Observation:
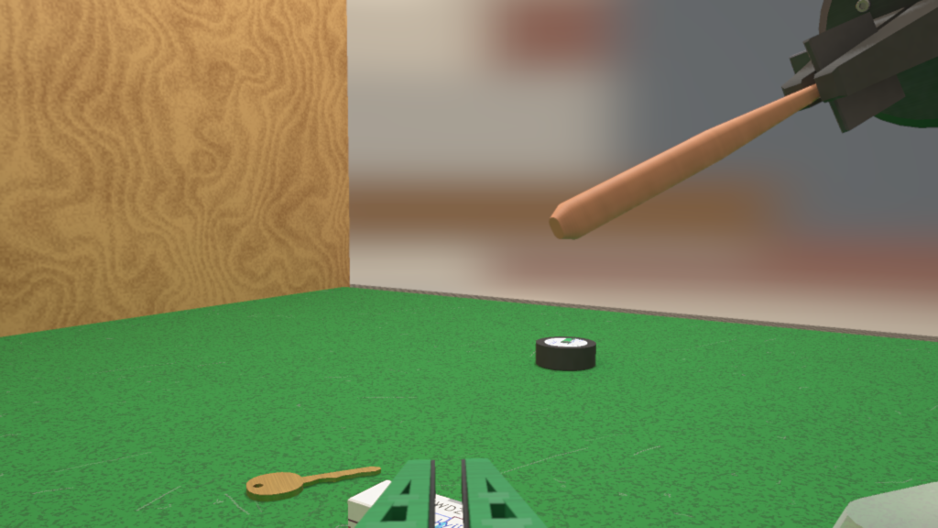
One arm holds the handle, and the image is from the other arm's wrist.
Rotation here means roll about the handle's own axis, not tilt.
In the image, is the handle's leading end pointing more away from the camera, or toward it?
Toward
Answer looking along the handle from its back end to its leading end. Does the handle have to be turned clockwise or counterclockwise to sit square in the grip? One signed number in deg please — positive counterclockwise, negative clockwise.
4.8
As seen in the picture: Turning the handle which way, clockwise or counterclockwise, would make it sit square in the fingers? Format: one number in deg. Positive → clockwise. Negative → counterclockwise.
4.8
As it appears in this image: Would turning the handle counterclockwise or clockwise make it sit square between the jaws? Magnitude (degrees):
Clockwise, 4.8°
